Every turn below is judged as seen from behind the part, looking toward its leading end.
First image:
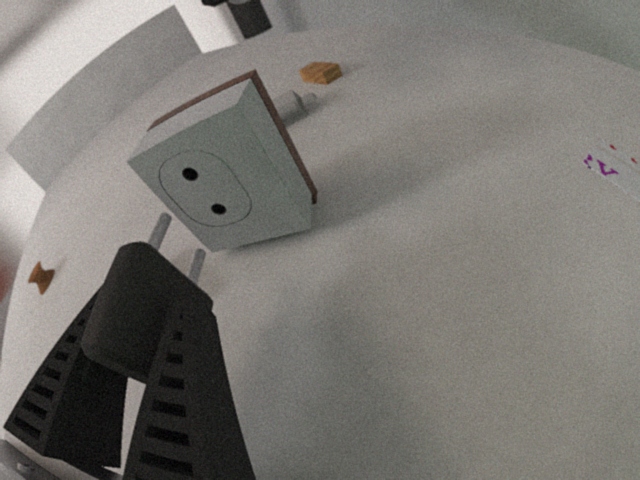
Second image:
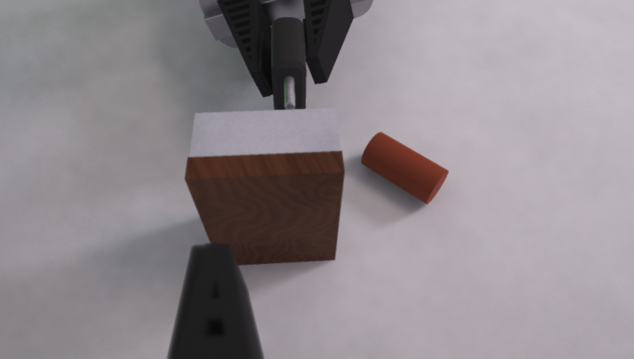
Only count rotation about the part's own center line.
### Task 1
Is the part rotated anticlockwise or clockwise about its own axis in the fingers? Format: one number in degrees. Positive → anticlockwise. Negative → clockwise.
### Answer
17.3
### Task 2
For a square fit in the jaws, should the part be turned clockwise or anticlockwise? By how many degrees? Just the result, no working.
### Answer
Clockwise, 17.3°
